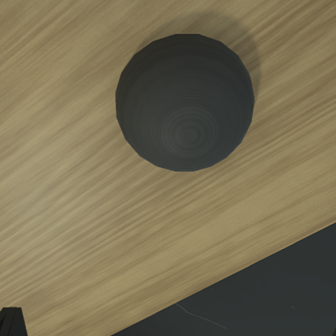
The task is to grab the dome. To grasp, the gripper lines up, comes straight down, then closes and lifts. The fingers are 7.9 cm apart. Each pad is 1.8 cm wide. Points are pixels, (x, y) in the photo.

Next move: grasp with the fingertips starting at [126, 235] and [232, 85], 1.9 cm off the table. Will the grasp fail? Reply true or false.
true
